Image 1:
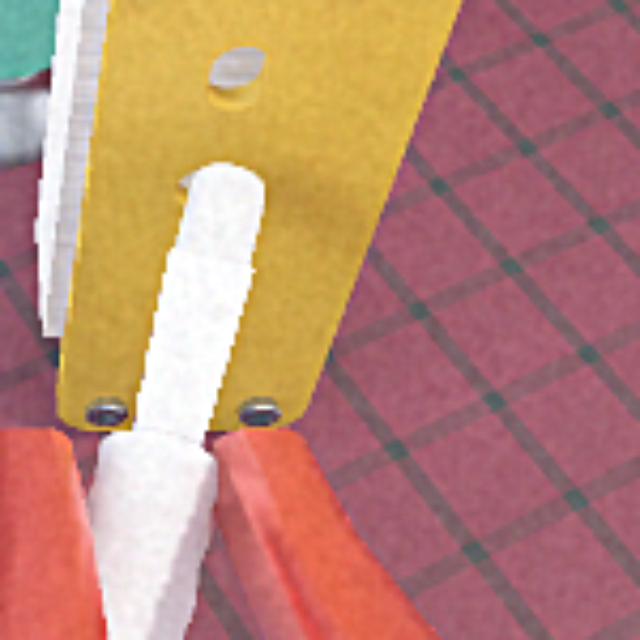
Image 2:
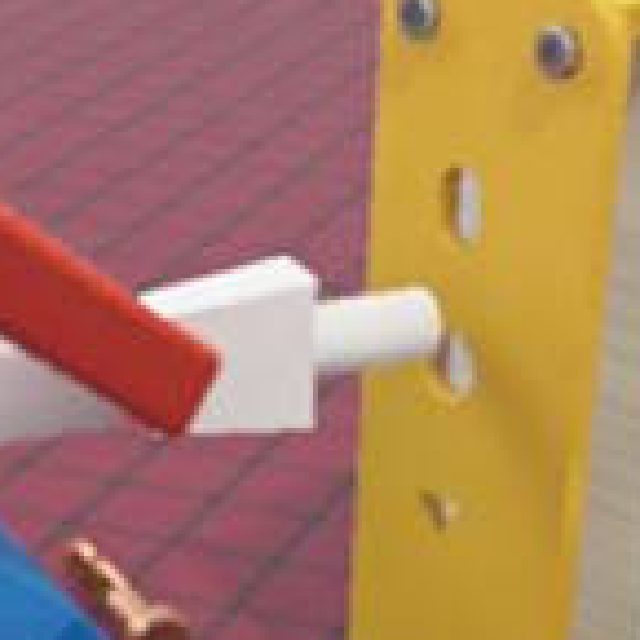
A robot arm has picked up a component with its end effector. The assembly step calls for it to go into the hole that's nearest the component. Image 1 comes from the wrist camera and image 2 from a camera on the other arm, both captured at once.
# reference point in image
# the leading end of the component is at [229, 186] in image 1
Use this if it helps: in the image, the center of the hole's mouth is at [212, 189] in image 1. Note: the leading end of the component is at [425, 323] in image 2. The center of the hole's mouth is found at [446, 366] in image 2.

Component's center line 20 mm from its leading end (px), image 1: [183, 372]
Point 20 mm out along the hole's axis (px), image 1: [238, 374]
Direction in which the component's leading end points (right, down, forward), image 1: [0.30, -0.77, 0.57]
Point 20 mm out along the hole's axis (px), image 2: [293, 415]
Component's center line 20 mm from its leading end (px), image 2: [232, 353]
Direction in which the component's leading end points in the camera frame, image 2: [0.93, -0.20, 0.32]
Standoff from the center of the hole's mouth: 3.7 mm
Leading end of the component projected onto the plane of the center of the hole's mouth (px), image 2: [453, 315]
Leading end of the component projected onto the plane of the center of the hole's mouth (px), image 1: [224, 154]

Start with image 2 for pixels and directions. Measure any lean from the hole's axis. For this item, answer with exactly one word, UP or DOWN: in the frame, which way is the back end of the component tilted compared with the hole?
UP

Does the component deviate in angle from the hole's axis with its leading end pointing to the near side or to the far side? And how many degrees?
16° to the near side

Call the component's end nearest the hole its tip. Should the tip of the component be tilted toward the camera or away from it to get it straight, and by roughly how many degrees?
Away from the camera, 16°

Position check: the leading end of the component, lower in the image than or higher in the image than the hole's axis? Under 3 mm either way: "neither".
Higher

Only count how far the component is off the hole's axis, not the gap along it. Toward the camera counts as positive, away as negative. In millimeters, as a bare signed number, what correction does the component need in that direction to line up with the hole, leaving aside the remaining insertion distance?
-2.8

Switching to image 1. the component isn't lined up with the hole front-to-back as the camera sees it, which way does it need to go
back, away from the camera

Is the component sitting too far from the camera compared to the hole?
No
